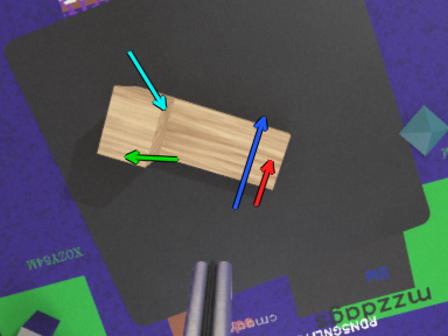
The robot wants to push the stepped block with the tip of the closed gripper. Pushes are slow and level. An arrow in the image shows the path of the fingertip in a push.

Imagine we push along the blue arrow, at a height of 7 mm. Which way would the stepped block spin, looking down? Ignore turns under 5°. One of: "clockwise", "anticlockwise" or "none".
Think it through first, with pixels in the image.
The push goes from [235, 207] to [263, 118].
In the image, it goes mostly up.
The center of mass is at [179, 132].
The push's line passes right of the center of mass.
Pushing up, right of the center of mass, turns it counterclockwise.
Answer: anticlockwise
